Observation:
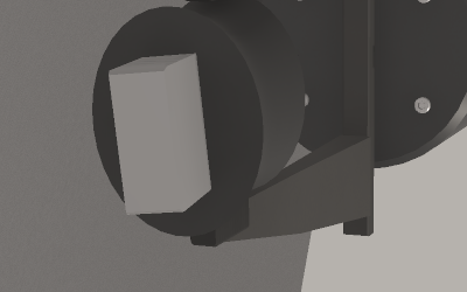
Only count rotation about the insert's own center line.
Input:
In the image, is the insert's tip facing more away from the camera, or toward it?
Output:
Toward

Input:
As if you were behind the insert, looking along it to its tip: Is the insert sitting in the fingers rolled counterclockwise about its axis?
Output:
No

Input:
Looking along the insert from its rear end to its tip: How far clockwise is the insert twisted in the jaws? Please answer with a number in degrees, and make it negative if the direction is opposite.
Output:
5
